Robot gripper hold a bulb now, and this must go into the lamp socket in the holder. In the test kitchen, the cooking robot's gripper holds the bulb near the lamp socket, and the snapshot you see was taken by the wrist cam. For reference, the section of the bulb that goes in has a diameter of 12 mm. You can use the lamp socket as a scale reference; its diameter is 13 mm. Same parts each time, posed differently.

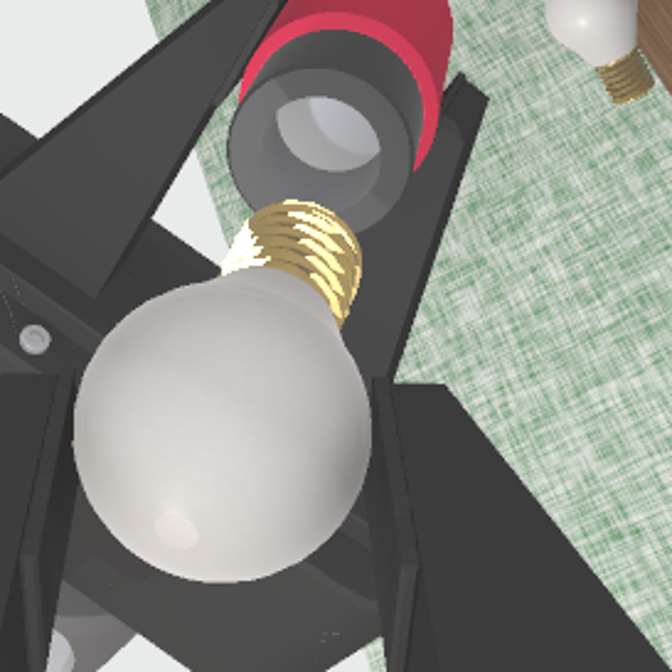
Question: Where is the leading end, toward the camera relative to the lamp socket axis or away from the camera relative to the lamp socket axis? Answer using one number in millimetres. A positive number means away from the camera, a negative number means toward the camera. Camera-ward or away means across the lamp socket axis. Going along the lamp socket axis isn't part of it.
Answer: 1
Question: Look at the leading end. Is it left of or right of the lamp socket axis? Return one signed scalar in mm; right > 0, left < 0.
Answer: 2

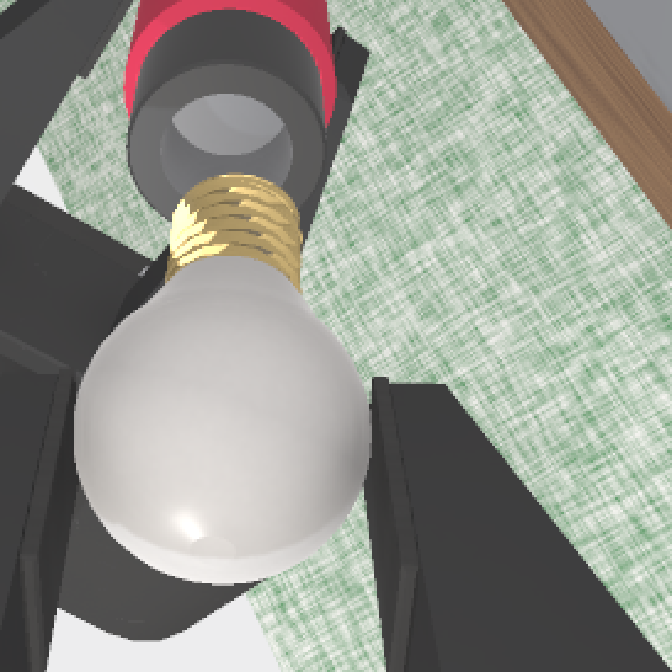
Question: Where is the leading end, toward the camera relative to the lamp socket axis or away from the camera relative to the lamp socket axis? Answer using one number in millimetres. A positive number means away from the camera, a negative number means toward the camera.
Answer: 1
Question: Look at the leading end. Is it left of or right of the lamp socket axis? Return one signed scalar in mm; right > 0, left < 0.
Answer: 1

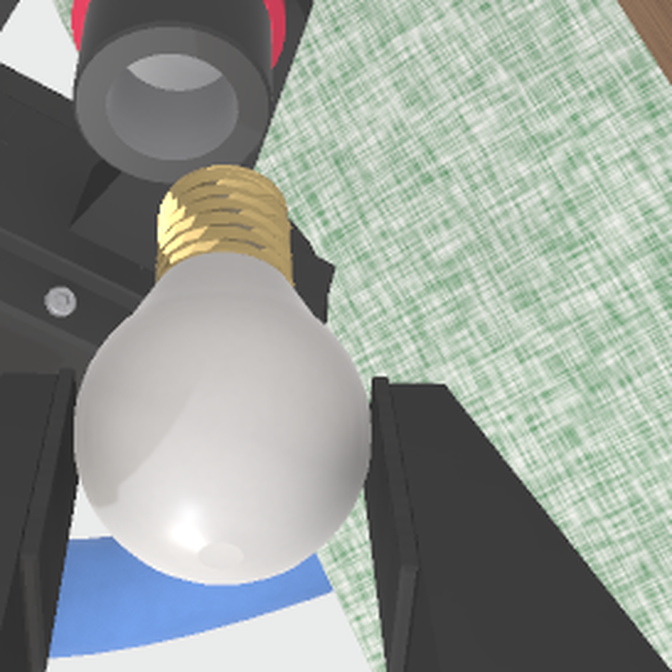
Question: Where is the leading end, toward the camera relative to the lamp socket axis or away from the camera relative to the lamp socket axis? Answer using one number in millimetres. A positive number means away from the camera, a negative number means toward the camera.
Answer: 0
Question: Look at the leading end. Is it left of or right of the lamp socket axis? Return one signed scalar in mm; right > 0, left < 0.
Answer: 5

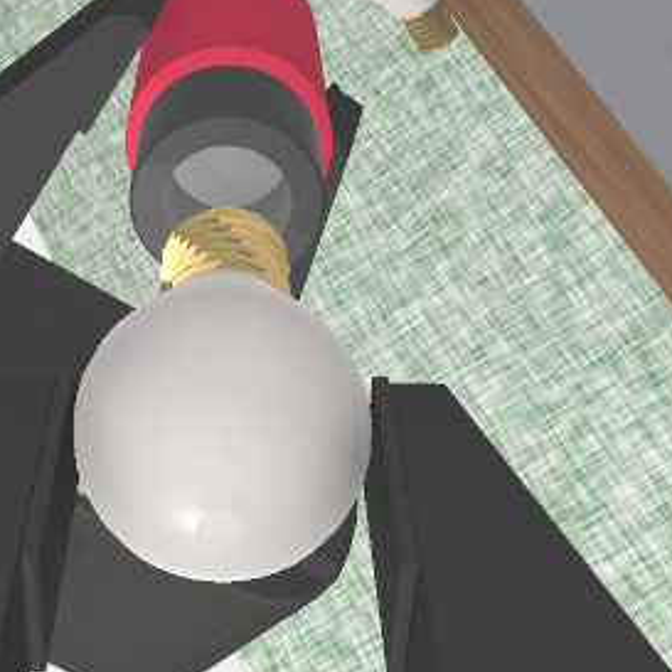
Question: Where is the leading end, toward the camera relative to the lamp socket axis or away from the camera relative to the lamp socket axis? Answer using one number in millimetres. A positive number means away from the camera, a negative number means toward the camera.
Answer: 0
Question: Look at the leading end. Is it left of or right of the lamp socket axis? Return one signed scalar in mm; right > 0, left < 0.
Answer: 0

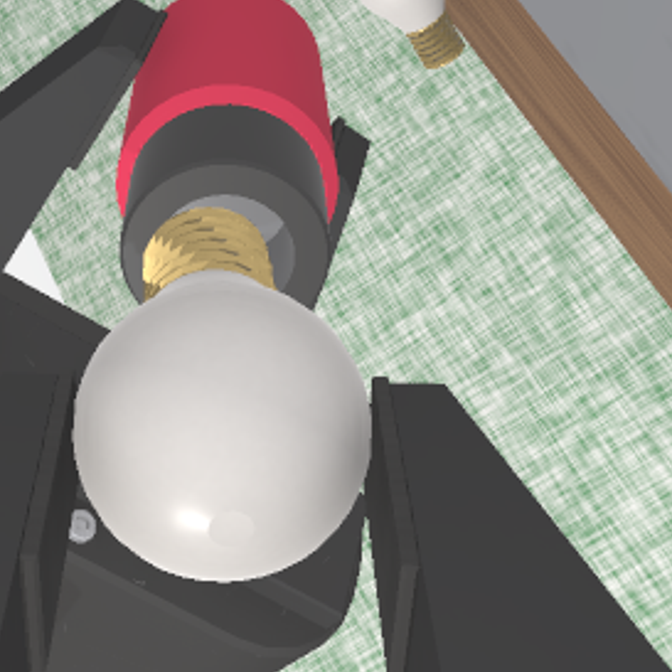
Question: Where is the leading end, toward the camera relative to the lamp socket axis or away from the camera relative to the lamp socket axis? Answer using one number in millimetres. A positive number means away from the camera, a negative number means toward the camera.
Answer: 0
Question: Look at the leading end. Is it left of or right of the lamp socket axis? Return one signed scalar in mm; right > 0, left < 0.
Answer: -2

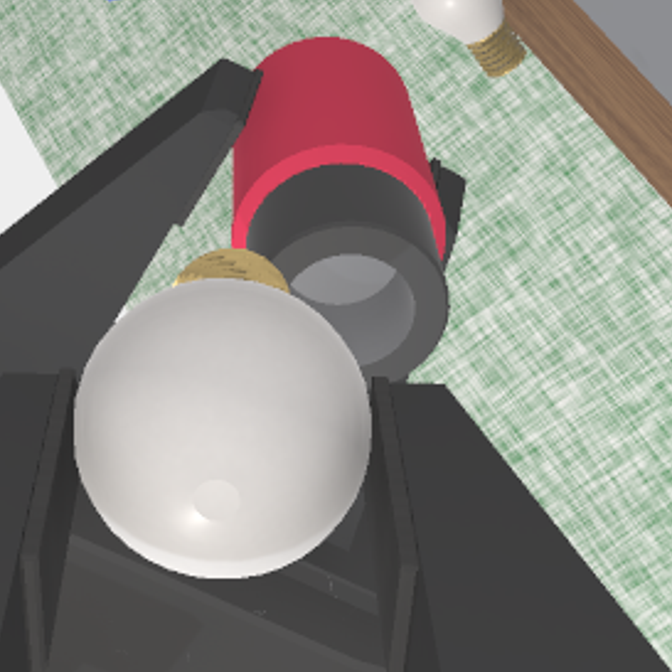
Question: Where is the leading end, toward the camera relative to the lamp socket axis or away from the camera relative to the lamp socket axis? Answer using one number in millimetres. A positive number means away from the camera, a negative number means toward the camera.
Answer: -4
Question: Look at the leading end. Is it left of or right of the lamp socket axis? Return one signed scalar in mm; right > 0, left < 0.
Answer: -11

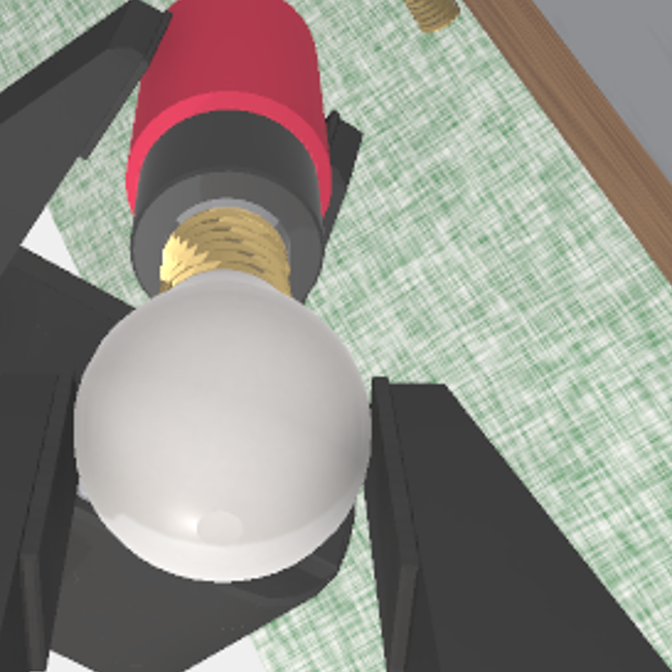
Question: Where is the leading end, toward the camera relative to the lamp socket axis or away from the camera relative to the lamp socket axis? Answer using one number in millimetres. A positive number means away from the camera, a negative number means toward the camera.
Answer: -5
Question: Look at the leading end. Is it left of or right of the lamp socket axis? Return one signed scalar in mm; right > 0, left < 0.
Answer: 0
